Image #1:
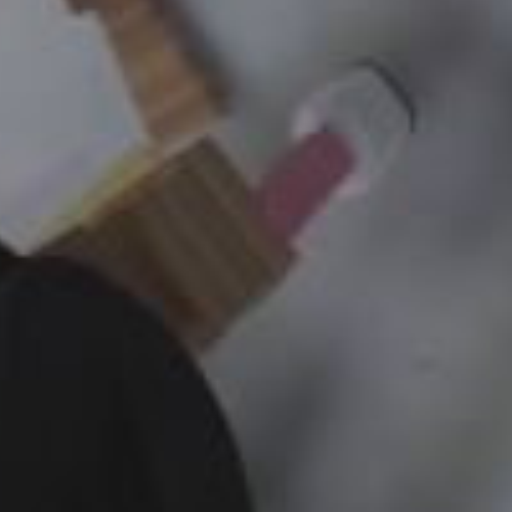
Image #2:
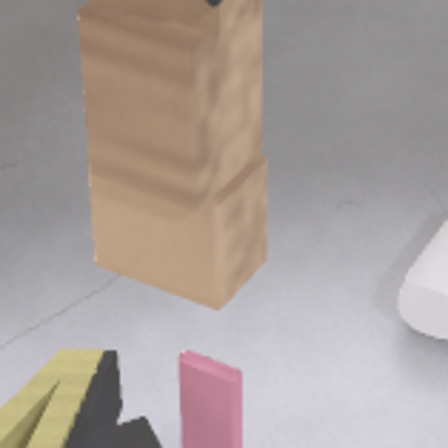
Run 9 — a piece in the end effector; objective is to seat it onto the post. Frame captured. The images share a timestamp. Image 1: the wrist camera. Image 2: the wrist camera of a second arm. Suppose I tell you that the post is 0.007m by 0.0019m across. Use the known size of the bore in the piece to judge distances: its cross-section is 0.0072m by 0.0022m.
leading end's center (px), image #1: [216, 222]
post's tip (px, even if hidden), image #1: [263, 220]
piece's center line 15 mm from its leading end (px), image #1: [165, 267]
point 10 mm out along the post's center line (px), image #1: [237, 245]
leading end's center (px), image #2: [181, 263]
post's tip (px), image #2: [209, 362]
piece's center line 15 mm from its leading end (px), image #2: [176, 132]
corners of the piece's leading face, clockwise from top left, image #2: [92, 266], [146, 216], [269, 260], [219, 313]
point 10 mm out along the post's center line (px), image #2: [207, 283]
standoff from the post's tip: 11.2 mm
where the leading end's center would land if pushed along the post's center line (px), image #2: [185, 352]
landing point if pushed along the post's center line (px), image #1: [246, 196]

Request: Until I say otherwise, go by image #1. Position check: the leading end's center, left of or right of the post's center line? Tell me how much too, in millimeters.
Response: 1.7 mm left

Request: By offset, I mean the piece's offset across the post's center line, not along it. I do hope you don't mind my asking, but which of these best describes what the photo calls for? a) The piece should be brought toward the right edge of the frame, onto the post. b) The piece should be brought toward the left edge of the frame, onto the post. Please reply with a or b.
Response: a

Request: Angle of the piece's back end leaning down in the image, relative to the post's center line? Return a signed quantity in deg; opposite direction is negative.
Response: 0

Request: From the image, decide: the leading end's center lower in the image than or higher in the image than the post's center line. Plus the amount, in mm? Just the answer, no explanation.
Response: 2.3 mm higher

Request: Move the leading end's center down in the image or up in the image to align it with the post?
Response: down

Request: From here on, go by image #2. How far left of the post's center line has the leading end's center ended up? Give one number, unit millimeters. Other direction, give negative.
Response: +2.4
